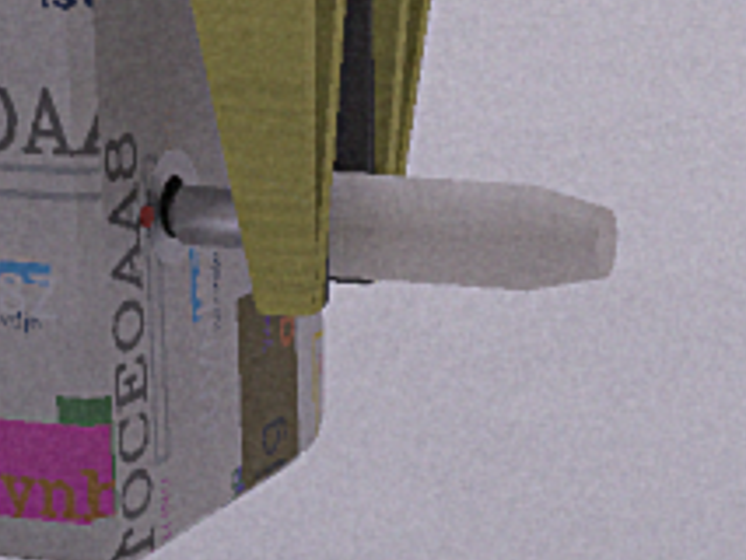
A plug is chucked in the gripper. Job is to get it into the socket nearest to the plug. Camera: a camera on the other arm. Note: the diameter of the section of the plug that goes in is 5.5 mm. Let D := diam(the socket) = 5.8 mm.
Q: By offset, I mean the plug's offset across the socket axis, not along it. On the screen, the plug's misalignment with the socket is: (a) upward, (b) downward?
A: (b) downward
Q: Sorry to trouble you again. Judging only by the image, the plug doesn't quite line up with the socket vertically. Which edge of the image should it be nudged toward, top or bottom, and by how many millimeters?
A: Top, 0.7 mm
